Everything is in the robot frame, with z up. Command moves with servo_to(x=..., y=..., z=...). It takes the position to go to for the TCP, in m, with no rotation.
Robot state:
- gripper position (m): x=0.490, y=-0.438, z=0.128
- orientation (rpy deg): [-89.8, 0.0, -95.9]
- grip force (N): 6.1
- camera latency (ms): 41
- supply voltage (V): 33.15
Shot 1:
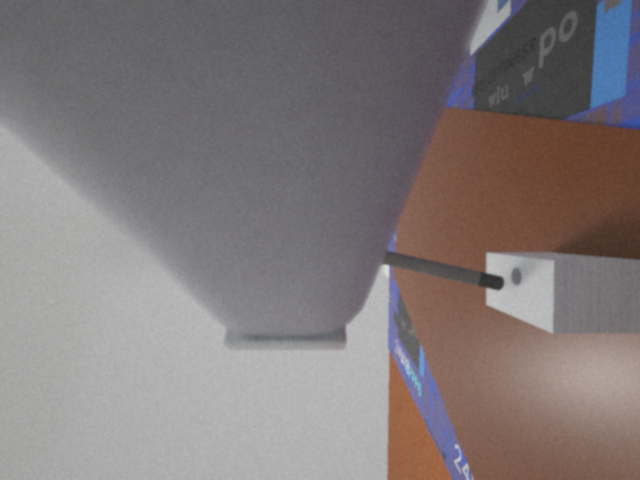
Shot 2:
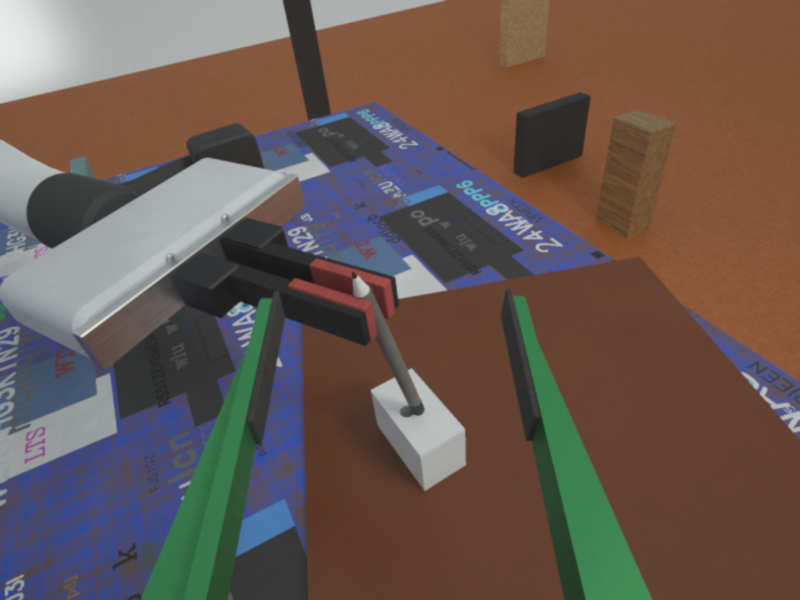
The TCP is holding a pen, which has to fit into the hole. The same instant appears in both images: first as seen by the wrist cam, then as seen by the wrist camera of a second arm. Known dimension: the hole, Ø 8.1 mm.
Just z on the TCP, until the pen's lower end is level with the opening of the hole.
servo_to(x=0.490, y=-0.438, z=0.125)
